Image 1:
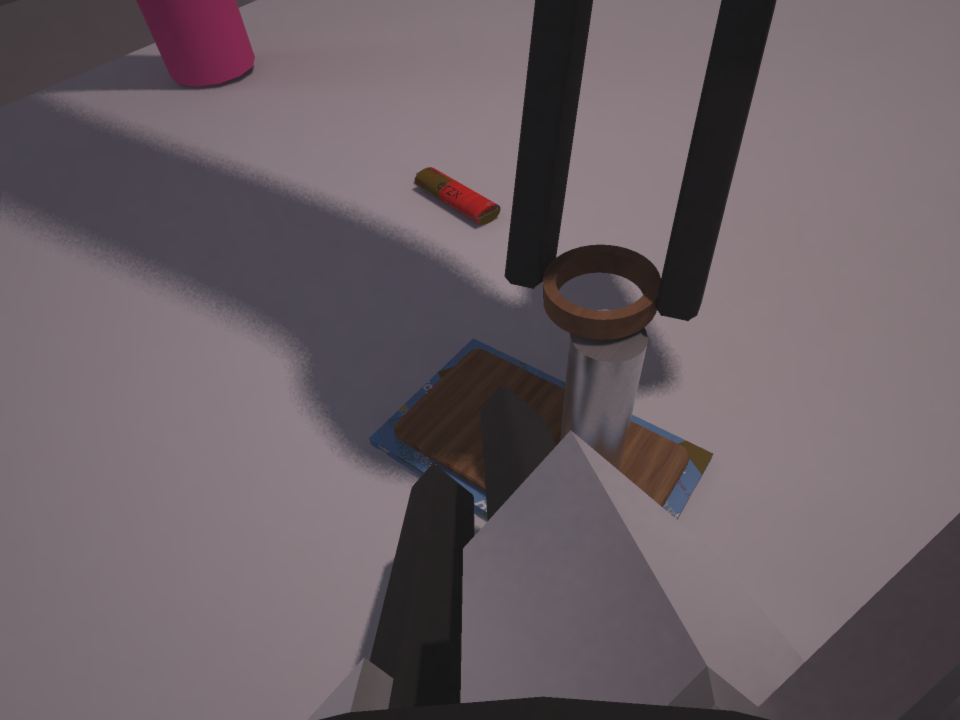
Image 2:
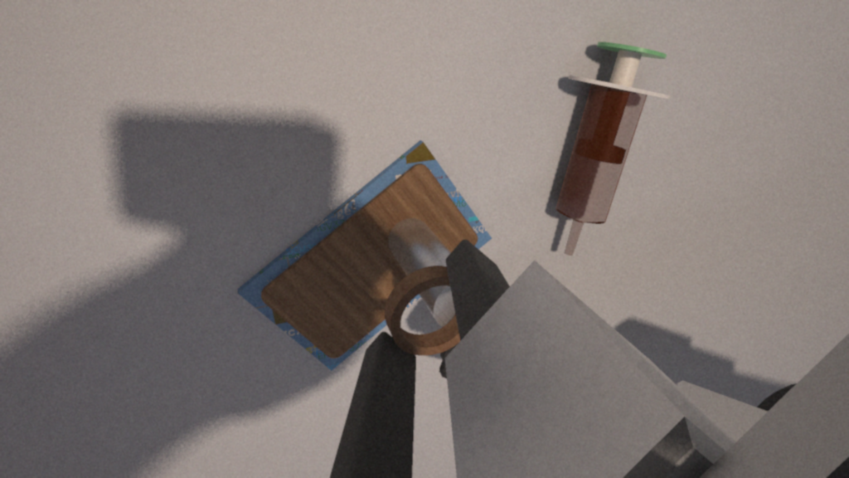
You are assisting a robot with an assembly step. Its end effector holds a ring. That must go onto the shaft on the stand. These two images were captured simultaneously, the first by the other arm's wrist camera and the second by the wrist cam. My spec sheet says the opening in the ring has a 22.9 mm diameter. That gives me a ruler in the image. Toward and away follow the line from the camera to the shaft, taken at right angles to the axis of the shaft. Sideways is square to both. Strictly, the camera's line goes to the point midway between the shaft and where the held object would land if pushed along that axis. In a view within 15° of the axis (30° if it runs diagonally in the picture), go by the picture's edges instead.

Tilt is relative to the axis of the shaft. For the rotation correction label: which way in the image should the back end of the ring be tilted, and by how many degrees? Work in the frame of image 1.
Right, 2.5°
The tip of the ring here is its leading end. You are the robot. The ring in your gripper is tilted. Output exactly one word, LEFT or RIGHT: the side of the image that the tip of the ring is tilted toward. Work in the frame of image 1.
RIGHT
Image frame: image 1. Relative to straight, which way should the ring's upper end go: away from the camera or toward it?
Its upper end should go away from the camera.
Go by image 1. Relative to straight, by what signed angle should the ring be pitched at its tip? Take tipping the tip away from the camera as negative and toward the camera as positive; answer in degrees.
+2.0°
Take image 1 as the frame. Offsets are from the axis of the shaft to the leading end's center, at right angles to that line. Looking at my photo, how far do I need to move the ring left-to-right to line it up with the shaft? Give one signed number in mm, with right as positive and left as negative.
+3.4 mm
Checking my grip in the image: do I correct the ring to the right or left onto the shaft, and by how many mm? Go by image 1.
Right, 3.4 mm
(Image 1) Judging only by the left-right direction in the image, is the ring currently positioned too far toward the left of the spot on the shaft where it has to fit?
Yes
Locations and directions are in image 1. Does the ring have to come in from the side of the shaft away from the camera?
Yes
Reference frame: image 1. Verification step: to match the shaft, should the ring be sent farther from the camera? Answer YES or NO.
NO
